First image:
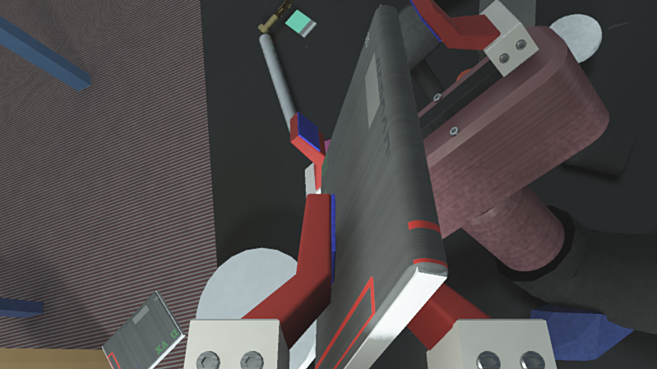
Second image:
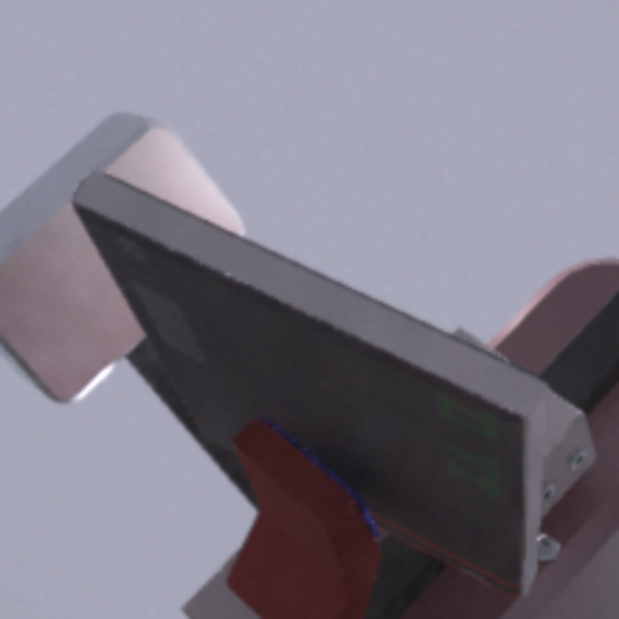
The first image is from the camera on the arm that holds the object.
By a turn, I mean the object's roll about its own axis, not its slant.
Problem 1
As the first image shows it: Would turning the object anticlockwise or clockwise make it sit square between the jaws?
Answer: Anticlockwise

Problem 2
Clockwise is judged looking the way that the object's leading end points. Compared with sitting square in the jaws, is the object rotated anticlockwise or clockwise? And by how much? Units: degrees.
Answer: 15° clockwise
